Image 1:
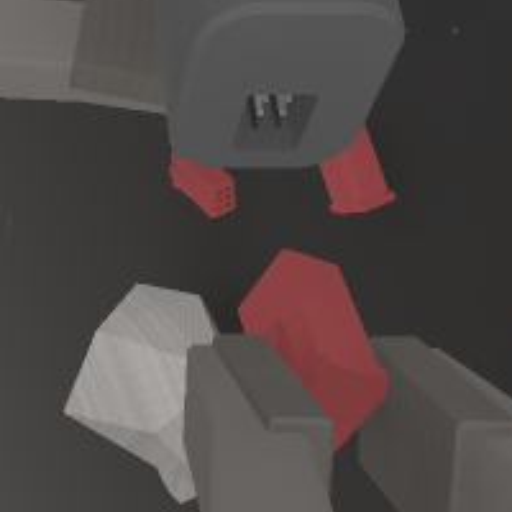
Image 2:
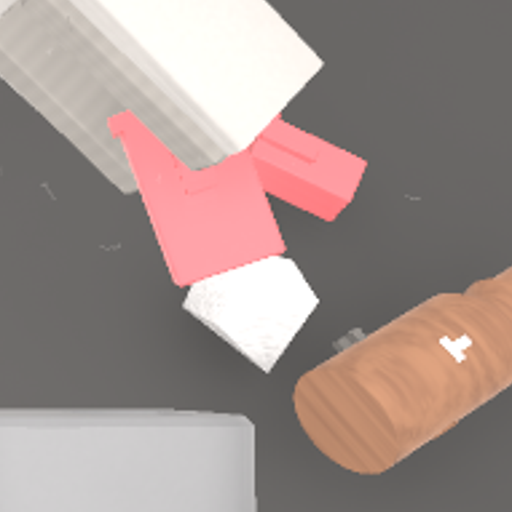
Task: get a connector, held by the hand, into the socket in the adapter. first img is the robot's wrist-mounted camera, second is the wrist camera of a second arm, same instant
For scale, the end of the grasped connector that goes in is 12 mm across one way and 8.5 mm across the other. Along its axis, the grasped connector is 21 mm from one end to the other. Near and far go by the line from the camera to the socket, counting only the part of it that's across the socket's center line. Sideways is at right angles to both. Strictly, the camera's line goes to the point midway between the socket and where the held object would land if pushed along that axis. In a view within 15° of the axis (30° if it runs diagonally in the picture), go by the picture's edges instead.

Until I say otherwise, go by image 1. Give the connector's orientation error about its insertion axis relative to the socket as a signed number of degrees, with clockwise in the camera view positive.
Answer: 22°

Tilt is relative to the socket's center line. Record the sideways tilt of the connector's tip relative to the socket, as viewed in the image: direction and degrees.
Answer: Left, 7°

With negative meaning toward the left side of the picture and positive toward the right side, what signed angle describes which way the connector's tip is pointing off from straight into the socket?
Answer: -7°

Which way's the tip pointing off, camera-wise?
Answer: Away from the camera.

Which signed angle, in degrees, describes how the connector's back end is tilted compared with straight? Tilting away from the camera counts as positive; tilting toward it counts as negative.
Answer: -19°

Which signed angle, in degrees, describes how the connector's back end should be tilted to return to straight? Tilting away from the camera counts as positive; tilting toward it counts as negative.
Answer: +19°

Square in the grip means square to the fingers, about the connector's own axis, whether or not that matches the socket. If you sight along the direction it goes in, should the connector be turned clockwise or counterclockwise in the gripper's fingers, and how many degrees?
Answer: Counterclockwise, 22 degrees

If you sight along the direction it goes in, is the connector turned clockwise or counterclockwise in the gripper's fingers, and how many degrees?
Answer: Clockwise, 22 degrees

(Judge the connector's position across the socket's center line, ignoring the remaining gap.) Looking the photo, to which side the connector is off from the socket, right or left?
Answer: Left

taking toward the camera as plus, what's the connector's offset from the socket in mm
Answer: -14 mm

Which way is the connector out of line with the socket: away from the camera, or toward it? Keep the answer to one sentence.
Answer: It is out of line away from the camera.
